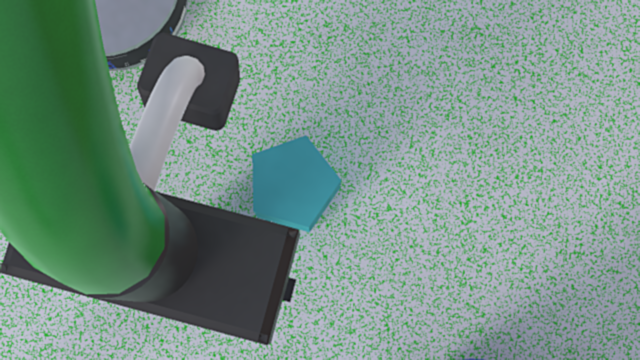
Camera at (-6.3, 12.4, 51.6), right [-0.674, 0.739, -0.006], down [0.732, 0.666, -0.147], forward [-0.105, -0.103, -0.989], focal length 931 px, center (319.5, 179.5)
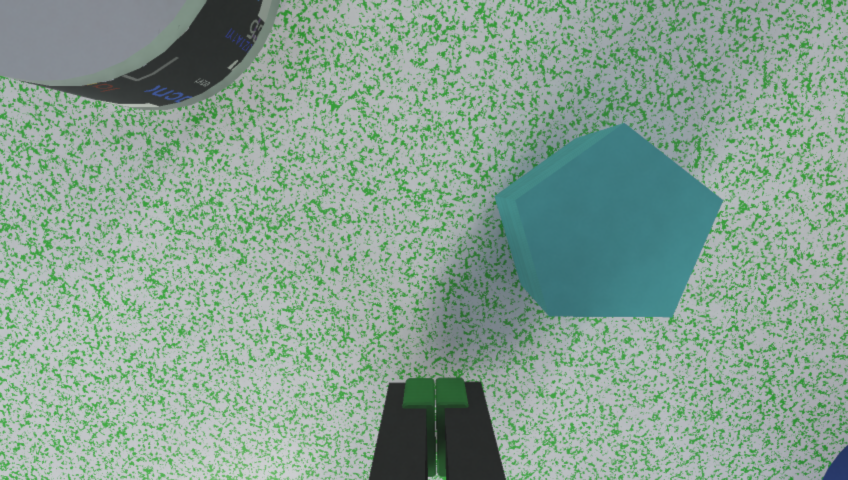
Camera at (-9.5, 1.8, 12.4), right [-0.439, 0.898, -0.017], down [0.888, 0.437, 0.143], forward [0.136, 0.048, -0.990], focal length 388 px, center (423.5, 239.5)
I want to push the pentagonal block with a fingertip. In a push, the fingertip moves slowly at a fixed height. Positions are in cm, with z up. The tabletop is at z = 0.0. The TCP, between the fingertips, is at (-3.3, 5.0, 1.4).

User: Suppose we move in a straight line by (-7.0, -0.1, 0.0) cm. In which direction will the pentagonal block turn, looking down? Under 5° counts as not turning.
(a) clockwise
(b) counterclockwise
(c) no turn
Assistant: a

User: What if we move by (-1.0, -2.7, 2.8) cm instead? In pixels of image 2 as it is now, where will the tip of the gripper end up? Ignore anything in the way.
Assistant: (348, 396)

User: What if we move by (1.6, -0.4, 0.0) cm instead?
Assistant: (400, 448)
